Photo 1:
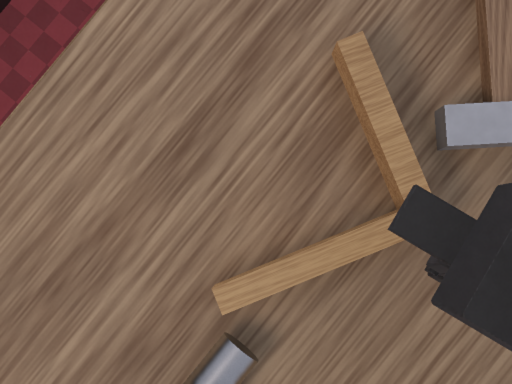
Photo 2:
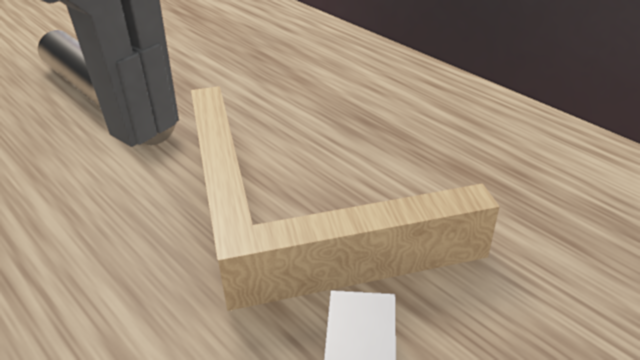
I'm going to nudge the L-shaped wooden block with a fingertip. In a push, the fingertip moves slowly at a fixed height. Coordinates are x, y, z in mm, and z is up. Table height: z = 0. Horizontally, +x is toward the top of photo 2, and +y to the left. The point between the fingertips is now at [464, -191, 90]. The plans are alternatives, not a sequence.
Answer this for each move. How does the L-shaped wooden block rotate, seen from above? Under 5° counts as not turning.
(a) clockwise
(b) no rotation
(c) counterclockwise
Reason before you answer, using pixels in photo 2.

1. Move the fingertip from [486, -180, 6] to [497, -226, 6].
Center of mass: [284, 206]
Path: [168, 244] to [262, 227]
Looking along the push, its line passes 1 mm right of the center of mass.
That leaves almost no lever to turn it.
Answer: b

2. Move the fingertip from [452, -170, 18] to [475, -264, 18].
Center of mass: [284, 206]
Path: [125, 280] to [335, 240]
Looking along the push, its line passes 32 mm right of the center of mass.
Pushing on the right turns it counterclockwise.
Answer: c
